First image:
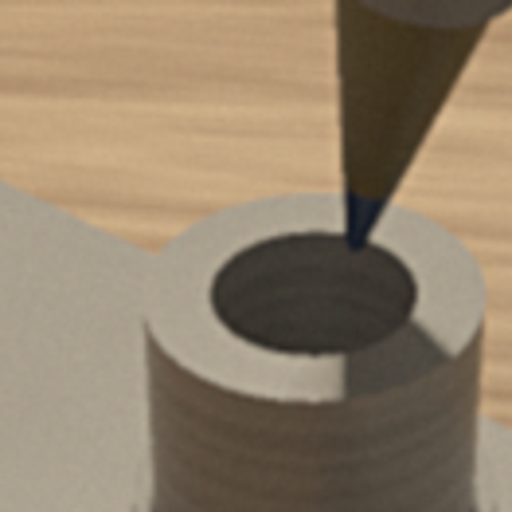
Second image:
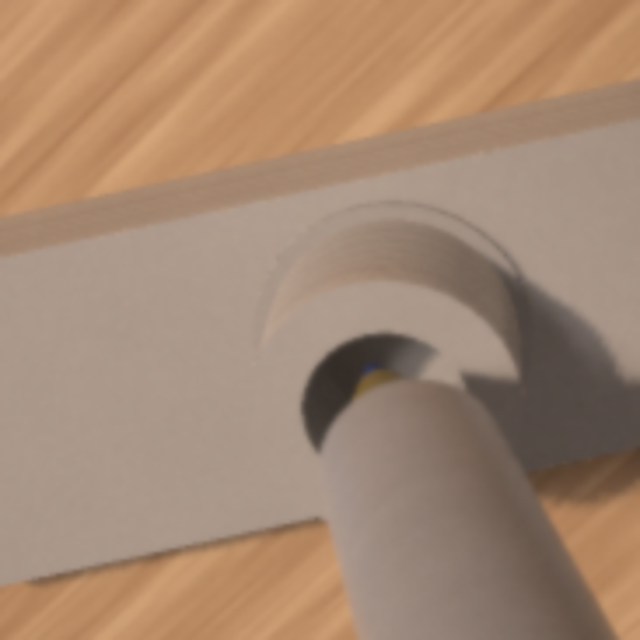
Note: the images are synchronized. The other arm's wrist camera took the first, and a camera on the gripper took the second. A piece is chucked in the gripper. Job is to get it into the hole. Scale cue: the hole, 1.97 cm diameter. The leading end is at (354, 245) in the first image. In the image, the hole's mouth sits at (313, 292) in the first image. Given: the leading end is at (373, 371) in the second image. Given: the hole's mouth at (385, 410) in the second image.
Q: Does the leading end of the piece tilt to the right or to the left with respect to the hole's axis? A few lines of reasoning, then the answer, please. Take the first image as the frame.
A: Leading end at (354, 245)
20 mm back along its center line: (396, 68)
If it were straight, that would be at (357, 53)
The difference has a component of 39.4 px to the right
At about 11.28 px/mm, that's 39.4 / 11.28 = 3.5 mm
Its back end leans asin(3.5 / 20) = 10° that way, so its leading end points to the left
Answer: Left

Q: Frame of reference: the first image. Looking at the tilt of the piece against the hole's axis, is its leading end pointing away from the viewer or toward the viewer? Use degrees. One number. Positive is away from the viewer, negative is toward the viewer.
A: 5

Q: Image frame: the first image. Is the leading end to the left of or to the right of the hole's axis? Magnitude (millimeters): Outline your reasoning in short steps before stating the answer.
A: Leading end at (354, 245), hole at (313, 292)
Gap along the axis ≈ 2.0 mm
Pushed straight in, it lands at (354, 263)
Its miss has a component of 40.6 px to the right
Scale that way ≈ 10.6 px/mm
Offset = 40.6 / 10.6 = 3.8 mm
Answer: 3.8 mm right

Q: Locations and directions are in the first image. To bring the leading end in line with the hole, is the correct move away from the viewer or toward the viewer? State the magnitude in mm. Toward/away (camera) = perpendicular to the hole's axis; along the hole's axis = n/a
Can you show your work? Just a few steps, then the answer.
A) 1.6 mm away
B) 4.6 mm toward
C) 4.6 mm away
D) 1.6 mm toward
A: The first image: leading end at (354, 245), hole at (313, 292)
The second image: leading end at (373, 371), hole at (385, 410)
Let g be the gap along the axis, d the offset away from the first image's camera, and s the offset to the right in the first image
s ≈ 3.8 mm
In the first image it looks 4.3 mm out along the axis: 0.81 g + 0.58 d - 0.01 s = 4.3
In the second image it looks -2.0 mm across the axis (right is positive): -0.86 d + 0.52 s = -2.0
Solving: g = 2.0 mm, d = 4.6 mm
Answer: B
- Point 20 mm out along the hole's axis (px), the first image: (313, 102)
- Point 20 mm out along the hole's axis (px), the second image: (376, 487)
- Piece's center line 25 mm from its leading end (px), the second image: (403, 446)
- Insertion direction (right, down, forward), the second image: [-0.08, -0.36, 0.93]
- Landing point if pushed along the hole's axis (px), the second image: (374, 364)
